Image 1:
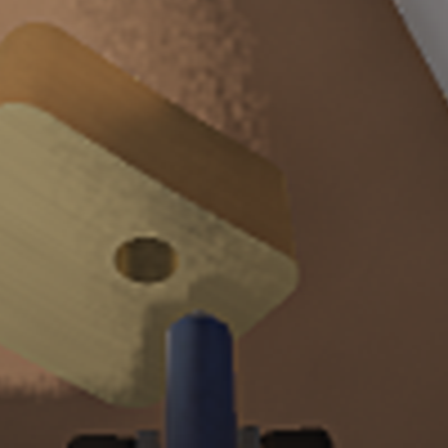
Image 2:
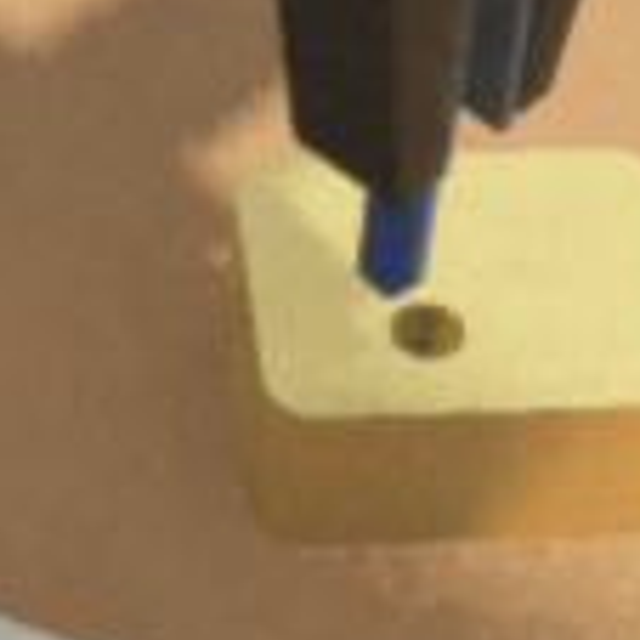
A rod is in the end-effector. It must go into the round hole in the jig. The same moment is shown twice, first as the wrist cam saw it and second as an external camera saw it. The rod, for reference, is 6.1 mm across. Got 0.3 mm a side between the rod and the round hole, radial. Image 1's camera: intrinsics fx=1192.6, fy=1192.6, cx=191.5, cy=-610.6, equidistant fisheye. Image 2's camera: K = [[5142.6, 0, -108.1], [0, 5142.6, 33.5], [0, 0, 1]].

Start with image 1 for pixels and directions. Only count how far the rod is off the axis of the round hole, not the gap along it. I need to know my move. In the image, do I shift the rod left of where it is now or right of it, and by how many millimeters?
Left of it, 5 mm
